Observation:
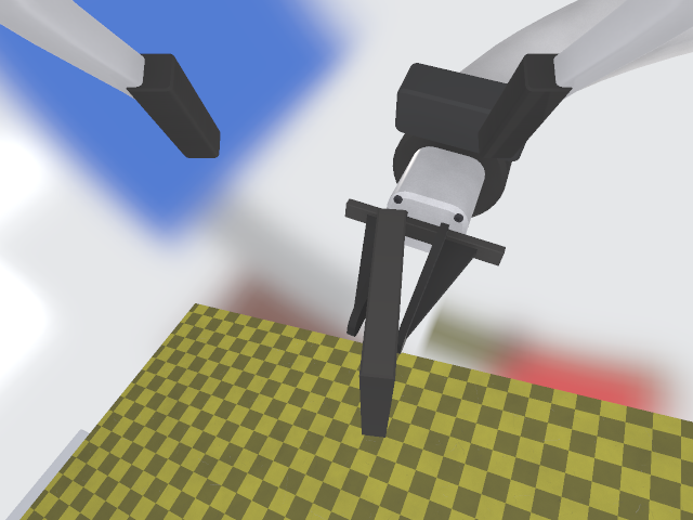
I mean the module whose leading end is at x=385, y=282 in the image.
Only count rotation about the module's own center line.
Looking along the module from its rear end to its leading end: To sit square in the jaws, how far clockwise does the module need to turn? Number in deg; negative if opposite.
-15
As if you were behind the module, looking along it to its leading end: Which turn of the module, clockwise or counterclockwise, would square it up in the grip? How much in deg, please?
15° counterclockwise
